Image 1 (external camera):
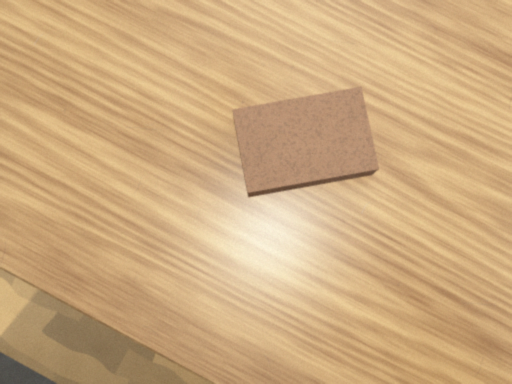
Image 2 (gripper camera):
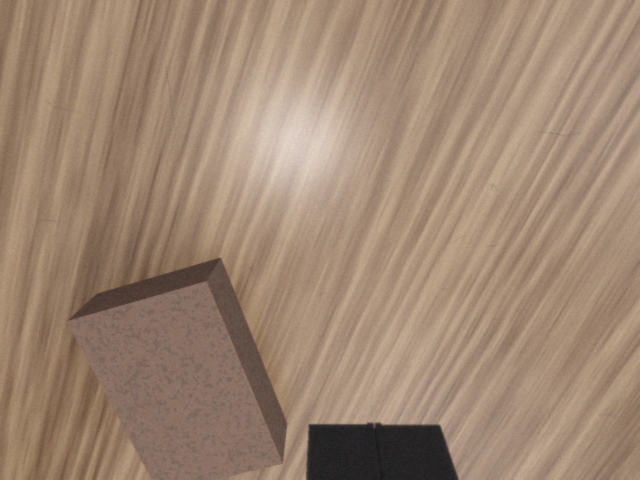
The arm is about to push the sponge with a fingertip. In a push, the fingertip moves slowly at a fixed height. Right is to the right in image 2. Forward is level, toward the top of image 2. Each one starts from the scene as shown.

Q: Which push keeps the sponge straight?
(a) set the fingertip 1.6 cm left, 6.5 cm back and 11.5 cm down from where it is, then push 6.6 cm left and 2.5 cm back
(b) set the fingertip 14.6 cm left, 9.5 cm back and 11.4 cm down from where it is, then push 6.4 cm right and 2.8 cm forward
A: (b)

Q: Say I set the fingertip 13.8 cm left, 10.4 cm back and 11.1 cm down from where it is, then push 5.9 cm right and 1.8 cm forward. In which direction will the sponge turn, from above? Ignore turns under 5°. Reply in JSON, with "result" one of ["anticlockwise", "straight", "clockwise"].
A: {"result": "anticlockwise"}

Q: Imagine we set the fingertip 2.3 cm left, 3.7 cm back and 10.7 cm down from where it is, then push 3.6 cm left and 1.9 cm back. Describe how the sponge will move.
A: It slides along with almost no turn.

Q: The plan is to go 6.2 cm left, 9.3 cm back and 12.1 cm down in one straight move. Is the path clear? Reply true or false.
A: false

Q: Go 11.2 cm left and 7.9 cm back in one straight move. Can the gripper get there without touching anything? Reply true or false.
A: true
